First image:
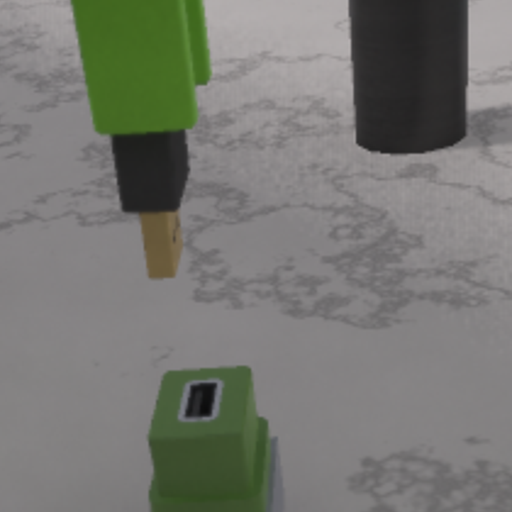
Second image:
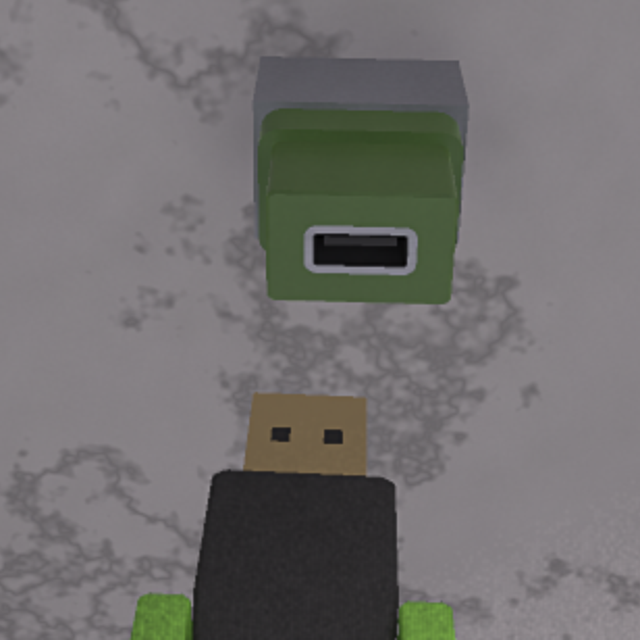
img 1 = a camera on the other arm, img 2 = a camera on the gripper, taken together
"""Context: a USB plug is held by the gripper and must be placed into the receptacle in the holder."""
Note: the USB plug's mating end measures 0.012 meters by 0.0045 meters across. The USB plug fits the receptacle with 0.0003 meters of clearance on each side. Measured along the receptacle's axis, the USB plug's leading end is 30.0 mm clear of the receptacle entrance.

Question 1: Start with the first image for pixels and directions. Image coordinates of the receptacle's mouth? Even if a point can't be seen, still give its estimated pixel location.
[201, 400]
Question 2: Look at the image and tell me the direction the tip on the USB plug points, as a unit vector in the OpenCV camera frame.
[0.06, 0.77, 0.63]
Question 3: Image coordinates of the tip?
[166, 263]
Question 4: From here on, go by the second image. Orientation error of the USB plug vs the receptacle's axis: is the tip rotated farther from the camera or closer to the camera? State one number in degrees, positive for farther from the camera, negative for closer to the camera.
-2
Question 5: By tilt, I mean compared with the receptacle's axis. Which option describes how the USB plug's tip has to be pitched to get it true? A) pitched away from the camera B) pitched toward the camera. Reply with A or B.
A
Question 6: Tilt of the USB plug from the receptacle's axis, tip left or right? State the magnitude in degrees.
right, 1°
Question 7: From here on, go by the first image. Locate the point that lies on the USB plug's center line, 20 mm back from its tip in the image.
[150, 142]
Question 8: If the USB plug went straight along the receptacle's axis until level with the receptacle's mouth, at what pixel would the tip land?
[192, 417]
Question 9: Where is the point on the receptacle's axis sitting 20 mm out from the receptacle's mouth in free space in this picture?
[185, 302]
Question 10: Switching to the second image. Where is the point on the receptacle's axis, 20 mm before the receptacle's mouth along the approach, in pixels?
[363, 353]
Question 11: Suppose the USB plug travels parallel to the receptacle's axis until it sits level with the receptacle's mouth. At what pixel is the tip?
[316, 242]
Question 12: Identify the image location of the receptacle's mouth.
[360, 250]
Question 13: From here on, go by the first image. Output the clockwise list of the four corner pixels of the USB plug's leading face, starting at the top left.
[157, 248], [183, 247], [175, 278], [148, 279]
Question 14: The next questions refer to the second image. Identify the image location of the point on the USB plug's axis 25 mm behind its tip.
[294, 634]
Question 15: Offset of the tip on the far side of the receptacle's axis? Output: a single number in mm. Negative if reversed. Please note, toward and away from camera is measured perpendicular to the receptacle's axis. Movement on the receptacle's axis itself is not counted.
-1.1
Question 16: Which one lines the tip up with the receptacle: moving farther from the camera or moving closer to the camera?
farther
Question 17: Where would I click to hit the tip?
[309, 408]
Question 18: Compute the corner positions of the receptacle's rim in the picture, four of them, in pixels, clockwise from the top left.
[313, 232], [409, 235], [407, 267], [312, 265]
